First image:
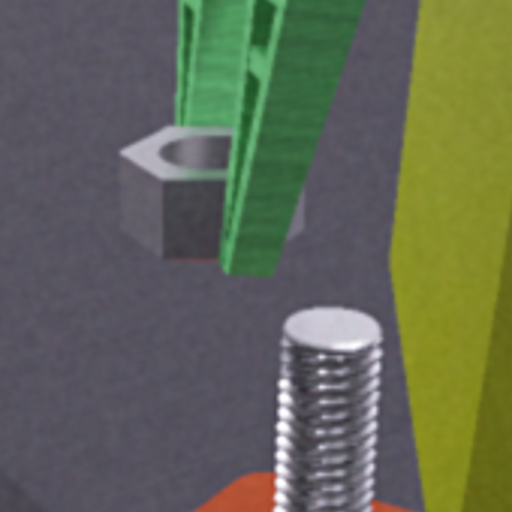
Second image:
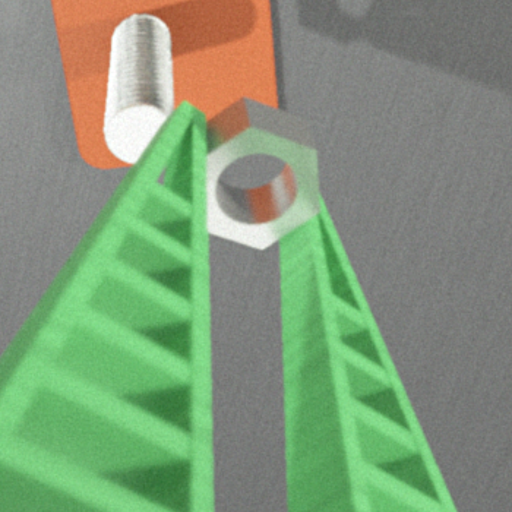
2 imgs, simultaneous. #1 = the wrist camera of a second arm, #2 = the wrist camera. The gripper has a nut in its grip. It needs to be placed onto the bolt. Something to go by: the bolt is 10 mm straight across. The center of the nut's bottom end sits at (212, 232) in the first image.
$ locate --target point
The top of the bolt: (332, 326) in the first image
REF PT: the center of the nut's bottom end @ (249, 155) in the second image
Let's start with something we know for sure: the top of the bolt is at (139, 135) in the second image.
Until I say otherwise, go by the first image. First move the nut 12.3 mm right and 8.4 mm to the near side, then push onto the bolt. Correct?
Yes. It's already straight, so go ahead.
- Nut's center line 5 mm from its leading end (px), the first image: (212, 185)
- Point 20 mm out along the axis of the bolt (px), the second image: (137, 220)
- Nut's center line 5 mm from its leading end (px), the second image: (253, 175)
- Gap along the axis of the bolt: 6.3 mm
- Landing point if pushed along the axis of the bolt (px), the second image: (244, 131)
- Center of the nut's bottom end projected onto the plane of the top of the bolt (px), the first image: (210, 289)

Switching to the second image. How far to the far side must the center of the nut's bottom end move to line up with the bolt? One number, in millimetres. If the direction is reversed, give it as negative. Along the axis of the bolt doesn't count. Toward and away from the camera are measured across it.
-0.8
